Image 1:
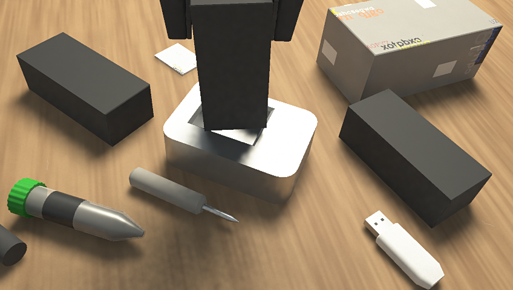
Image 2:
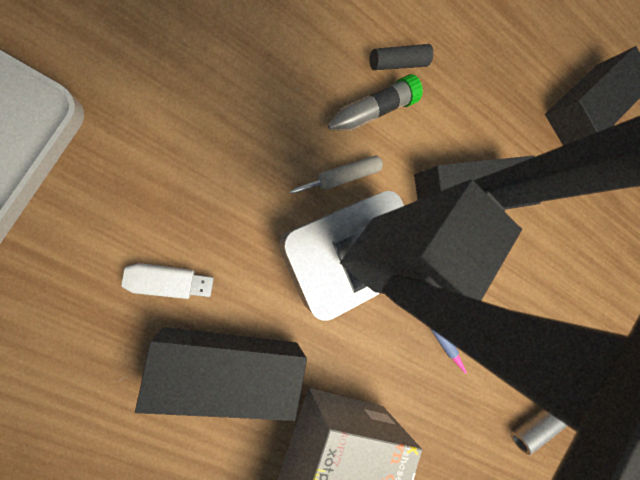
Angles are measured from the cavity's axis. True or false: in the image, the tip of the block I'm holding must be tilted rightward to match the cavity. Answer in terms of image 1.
False

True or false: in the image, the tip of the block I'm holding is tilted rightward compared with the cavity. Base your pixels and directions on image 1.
True

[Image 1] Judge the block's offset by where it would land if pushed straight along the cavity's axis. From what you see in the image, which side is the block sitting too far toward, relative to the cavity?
The right

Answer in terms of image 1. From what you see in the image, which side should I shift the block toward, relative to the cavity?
The left

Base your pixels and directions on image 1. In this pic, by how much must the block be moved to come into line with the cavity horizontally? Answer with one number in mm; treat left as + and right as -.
+1.2 mm

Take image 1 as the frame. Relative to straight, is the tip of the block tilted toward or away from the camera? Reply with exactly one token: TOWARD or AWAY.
AWAY

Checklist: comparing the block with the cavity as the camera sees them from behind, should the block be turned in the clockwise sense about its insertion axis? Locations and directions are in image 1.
Yes

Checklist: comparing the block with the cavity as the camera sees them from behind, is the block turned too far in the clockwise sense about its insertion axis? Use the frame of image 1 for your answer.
No
